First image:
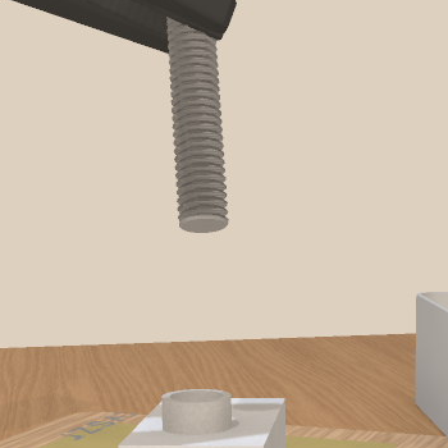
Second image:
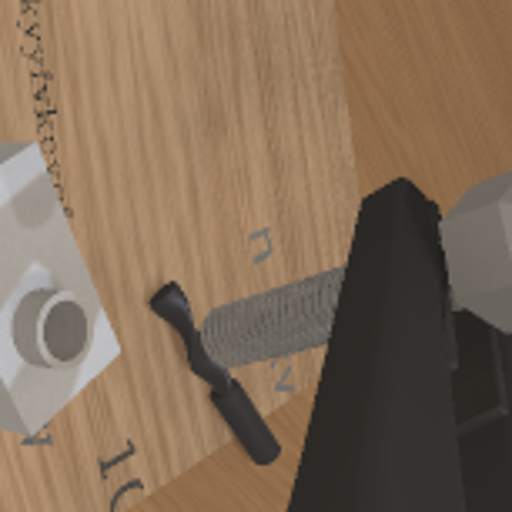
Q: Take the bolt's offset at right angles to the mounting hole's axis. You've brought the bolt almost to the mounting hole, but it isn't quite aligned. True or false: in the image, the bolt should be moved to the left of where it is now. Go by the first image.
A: True
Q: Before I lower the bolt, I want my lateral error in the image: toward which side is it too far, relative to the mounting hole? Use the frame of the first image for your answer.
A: The right.
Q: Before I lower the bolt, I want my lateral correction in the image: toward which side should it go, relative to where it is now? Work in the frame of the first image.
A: The left.
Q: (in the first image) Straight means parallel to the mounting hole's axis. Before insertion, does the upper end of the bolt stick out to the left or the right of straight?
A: left
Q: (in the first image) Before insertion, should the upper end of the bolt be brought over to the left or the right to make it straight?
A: right
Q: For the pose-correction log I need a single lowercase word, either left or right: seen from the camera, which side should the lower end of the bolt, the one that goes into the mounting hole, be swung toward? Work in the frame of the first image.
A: left
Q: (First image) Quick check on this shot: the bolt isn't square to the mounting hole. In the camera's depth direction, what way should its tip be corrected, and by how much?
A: Away from the camera, 21°
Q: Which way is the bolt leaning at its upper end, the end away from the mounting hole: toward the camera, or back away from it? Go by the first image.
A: Back away from it
